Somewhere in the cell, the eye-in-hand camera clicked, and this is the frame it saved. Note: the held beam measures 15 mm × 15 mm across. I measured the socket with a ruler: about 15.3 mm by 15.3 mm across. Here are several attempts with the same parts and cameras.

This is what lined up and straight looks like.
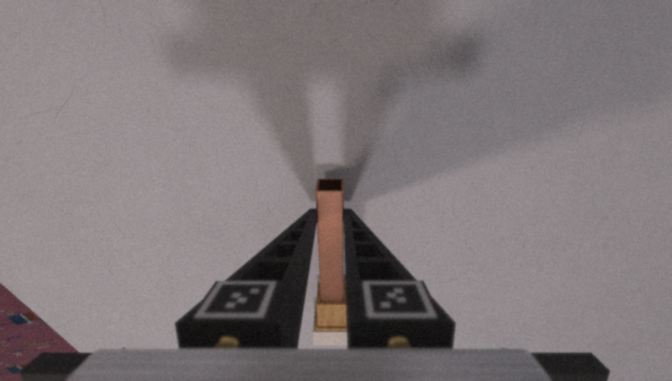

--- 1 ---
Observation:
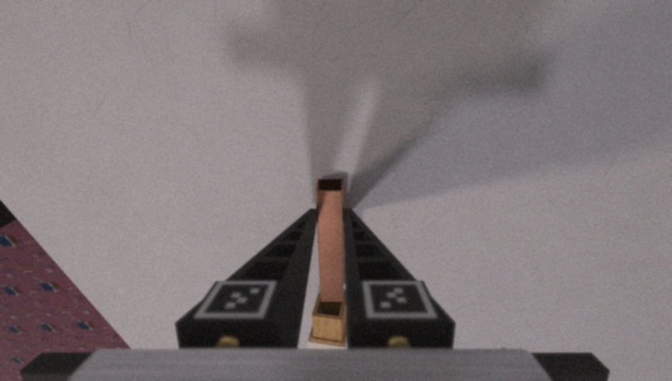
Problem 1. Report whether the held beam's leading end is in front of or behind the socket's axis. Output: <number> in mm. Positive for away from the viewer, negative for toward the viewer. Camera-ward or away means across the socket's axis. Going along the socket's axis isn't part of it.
5

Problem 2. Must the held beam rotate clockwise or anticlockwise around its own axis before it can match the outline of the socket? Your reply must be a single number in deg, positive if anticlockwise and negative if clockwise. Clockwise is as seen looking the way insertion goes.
-10

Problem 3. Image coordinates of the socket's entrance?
(329, 305)

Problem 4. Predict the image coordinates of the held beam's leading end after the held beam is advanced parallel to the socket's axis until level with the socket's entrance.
(332, 300)

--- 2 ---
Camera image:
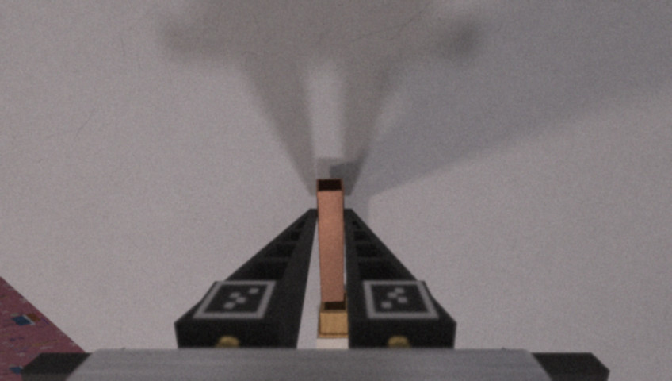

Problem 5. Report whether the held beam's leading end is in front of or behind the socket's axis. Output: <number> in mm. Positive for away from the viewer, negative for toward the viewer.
-4

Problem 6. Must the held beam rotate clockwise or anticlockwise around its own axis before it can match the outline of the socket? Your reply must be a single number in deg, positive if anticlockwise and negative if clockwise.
-3

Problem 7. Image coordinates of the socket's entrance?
(335, 301)

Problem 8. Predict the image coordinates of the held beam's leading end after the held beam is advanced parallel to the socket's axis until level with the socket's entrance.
(332, 305)

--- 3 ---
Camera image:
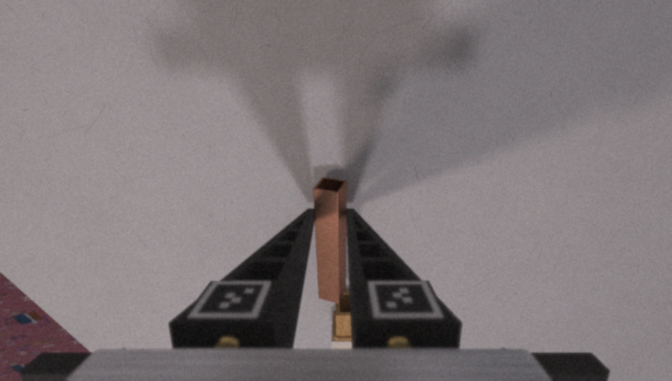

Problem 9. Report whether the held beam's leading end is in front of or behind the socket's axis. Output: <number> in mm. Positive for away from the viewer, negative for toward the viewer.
1

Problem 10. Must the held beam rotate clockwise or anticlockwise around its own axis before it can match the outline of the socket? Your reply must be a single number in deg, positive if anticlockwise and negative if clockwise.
19

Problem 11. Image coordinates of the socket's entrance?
(350, 303)

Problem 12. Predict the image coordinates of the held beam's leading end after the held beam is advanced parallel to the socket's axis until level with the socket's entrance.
(332, 302)

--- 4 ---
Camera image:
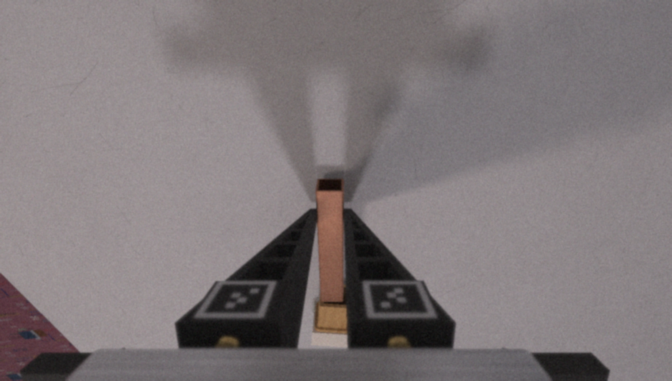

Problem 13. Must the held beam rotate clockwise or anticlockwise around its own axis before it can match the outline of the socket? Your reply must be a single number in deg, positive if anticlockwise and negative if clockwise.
0

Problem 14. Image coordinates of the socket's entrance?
(335, 295)

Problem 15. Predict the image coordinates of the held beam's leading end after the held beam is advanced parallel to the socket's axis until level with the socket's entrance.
(331, 294)

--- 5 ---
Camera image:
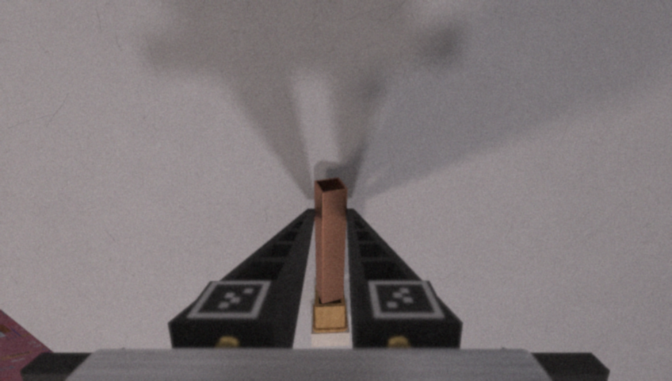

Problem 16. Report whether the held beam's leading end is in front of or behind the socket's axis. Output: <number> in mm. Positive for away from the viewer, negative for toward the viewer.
-2

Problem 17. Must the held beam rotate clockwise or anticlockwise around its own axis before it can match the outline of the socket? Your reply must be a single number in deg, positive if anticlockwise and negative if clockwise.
-17

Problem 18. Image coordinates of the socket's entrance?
(329, 294)

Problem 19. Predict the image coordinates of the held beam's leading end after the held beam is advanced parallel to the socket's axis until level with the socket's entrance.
(329, 296)

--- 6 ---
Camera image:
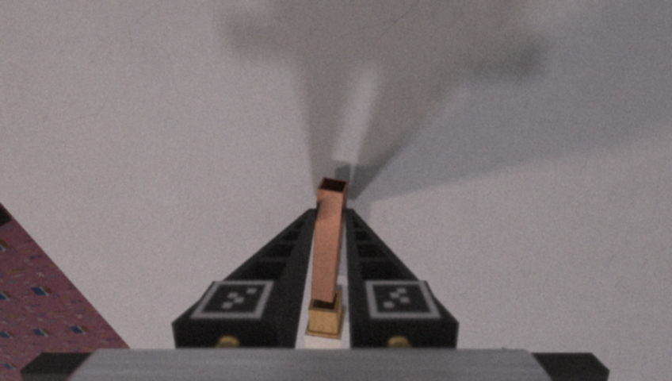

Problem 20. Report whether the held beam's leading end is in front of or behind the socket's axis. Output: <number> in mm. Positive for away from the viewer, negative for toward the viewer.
-3

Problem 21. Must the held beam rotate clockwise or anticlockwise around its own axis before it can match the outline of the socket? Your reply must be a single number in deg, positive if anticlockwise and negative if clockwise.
2

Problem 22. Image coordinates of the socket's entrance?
(325, 299)

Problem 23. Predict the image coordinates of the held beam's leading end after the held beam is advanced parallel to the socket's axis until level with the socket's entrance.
(324, 303)
